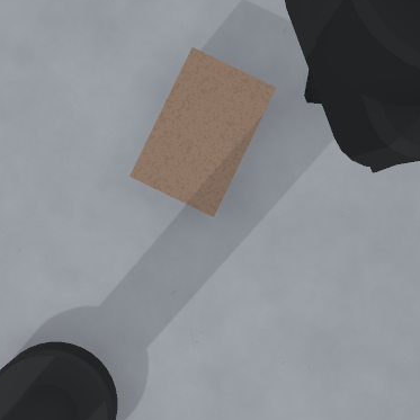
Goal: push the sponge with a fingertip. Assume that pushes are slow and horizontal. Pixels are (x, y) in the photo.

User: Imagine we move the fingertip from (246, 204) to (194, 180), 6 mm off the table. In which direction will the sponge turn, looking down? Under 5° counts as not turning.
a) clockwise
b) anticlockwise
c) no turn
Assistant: a
